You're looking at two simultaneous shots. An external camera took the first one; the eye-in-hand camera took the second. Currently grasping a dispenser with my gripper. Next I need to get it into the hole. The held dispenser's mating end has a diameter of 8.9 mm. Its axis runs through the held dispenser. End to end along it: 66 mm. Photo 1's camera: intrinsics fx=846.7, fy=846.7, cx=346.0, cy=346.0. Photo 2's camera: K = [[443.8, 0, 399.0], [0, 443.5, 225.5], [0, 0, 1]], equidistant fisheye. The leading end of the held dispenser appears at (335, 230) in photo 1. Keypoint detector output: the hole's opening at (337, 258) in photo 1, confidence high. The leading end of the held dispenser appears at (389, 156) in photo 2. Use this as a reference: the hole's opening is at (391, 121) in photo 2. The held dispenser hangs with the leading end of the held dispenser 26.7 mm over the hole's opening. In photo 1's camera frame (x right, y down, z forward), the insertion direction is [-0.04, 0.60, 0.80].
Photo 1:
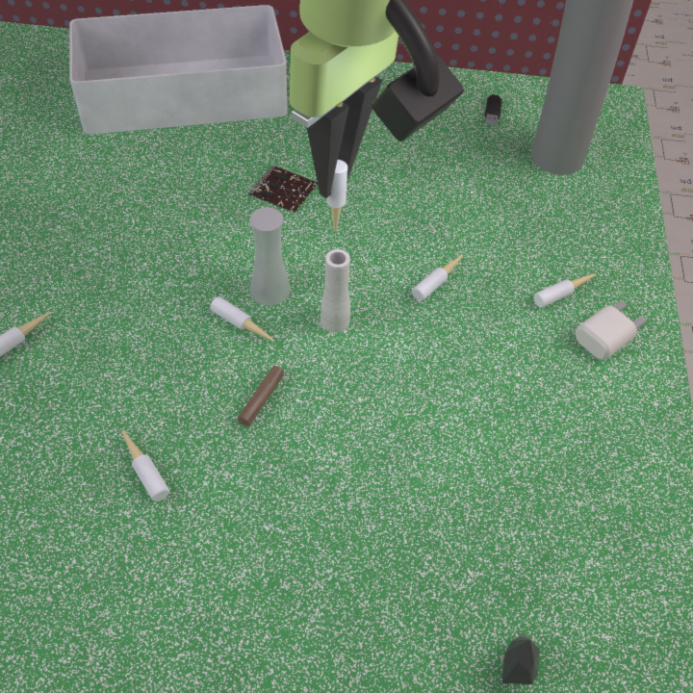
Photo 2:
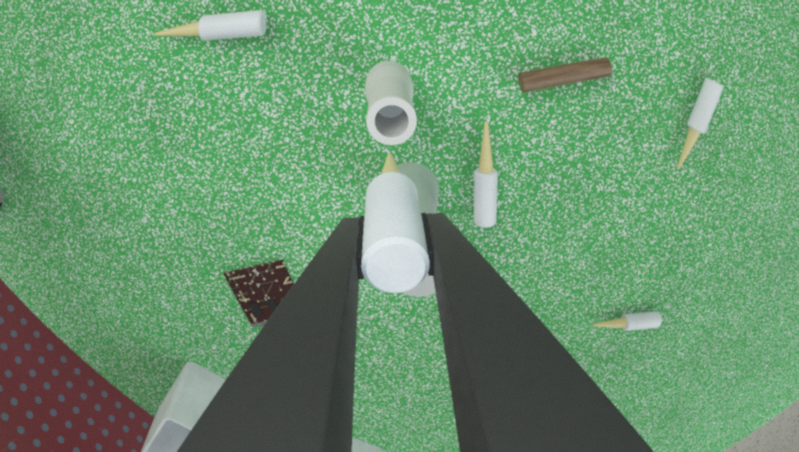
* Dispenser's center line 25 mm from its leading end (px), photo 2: (391, 186)
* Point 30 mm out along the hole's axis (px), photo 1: (339, 231)

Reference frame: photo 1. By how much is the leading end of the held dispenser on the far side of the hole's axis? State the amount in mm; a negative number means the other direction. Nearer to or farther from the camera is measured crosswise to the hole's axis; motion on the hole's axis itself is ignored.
4.0

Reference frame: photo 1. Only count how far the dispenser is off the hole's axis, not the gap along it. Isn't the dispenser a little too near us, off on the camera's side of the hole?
No

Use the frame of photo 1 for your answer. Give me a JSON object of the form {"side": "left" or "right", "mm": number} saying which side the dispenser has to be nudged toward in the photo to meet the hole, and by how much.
{"side": "right", "mm": 3.0}

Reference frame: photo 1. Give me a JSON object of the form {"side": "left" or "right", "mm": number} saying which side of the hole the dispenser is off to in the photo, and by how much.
{"side": "left", "mm": 3.0}
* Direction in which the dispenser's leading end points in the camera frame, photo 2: [-0.04, -0.49, 0.87]
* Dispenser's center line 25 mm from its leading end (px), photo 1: (336, 207)
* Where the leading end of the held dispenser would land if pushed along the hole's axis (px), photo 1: (334, 254)
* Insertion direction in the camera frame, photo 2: [-0.04, -0.49, 0.87]
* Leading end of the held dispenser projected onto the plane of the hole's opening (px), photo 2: (388, 133)
